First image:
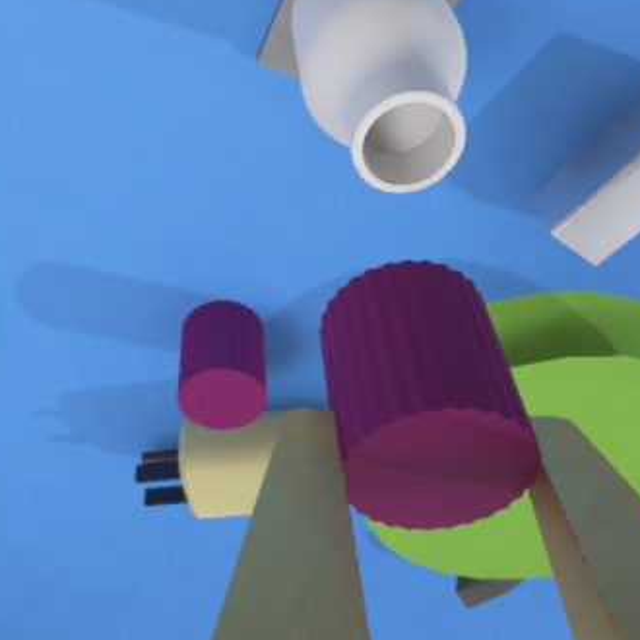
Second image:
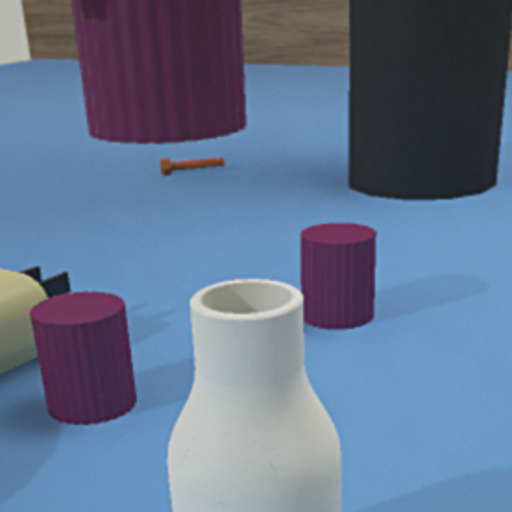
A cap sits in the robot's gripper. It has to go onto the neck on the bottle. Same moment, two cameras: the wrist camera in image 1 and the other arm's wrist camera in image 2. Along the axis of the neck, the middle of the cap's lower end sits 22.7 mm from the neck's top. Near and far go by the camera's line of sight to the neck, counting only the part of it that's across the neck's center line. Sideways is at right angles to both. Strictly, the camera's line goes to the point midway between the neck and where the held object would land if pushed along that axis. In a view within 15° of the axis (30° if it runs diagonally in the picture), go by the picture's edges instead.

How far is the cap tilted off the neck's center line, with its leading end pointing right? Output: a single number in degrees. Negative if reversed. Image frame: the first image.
0
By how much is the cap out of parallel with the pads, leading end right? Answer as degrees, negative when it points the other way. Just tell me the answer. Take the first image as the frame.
0
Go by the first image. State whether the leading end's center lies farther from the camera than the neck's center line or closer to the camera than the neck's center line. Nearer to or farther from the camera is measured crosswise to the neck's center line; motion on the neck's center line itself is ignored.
Farther
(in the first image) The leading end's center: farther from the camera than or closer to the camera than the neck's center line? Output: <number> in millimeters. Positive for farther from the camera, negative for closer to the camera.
15.4
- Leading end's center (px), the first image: (400, 325)
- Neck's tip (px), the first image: (408, 145)
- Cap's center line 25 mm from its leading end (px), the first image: (433, 455)
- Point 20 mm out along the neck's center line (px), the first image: (433, 216)
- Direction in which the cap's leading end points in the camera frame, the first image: [0.03, -0.68, 0.73]
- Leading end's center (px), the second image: (168, 128)
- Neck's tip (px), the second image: (246, 297)
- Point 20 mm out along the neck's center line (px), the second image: (239, 163)
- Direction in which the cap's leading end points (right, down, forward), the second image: [0.03, 0.86, 0.51]
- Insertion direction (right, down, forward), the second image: [0.03, 0.86, 0.51]
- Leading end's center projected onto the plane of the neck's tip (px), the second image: (181, 271)
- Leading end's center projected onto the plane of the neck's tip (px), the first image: (378, 238)
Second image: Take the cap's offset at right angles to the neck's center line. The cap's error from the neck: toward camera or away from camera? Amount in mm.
Away from camera, 14.4 mm.
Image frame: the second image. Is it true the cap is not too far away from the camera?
No
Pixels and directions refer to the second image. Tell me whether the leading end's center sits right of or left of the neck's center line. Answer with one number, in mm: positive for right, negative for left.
-10.2
